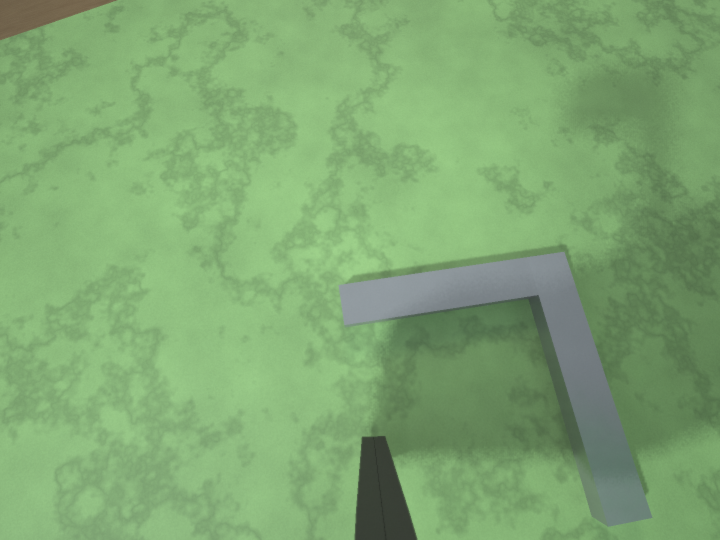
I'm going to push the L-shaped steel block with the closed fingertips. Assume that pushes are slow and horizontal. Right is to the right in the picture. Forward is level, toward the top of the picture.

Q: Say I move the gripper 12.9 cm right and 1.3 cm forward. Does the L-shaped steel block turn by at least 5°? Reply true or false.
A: true

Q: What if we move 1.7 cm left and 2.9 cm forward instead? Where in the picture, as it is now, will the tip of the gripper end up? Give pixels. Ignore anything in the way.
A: [339, 384]

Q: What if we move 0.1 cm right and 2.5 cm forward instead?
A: [374, 394]
